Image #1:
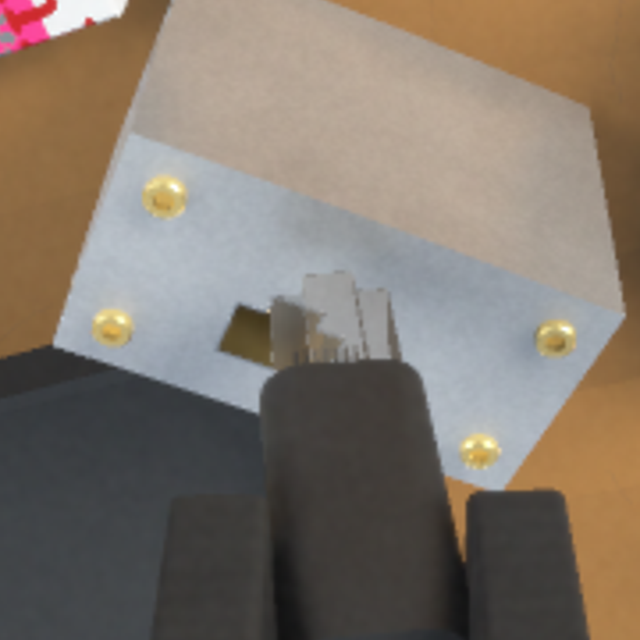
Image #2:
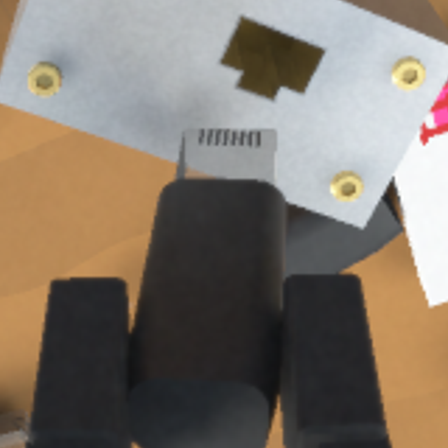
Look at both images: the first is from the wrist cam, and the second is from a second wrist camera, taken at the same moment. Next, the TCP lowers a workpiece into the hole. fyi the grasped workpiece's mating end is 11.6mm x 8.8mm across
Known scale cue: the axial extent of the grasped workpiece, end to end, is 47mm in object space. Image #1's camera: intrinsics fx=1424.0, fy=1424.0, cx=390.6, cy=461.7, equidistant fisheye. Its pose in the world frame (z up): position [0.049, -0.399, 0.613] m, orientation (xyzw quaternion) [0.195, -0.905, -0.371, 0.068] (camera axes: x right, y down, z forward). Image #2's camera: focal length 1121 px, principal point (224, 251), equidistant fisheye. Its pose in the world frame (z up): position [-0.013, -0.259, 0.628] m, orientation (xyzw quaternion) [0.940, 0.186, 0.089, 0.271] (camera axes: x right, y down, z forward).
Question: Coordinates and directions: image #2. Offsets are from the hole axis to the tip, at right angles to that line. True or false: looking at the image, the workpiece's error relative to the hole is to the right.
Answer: False

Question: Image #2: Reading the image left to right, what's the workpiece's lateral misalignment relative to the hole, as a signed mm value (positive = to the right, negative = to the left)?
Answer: -7.7 mm

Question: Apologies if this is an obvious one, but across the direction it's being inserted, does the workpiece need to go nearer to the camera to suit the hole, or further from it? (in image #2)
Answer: nearer

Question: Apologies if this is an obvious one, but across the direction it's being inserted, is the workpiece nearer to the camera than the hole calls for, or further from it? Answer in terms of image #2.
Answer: further

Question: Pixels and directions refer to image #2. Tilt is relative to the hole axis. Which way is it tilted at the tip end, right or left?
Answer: right

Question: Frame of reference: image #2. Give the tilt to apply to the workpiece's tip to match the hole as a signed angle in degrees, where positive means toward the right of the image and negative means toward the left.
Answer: -8.5°

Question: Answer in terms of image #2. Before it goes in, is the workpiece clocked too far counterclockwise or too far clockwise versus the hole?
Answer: counterclockwise

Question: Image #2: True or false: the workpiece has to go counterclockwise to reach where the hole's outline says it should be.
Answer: False.

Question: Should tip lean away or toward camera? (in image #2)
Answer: away

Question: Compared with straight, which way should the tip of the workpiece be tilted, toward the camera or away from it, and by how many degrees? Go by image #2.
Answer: Away from the camera, 2.6°
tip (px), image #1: (328, 318)
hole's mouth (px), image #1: (279, 344)
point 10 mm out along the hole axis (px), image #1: (271, 407)
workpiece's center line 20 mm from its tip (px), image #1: (347, 447)
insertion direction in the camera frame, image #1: [0.02, -0.70, 0.72]
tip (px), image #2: (231, 150)
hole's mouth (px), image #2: (273, 56)
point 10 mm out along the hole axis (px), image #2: (281, 88)
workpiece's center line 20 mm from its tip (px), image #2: (219, 245)
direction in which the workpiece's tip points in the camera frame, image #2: [0.07, -0.60, 0.80]
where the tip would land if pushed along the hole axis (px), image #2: (227, 124)
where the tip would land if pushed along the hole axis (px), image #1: (332, 273)

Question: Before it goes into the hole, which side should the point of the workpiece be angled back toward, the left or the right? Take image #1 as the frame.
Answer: It should be angled back toward the right.

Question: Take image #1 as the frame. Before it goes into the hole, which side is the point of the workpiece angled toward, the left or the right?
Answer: It's angled toward the left.
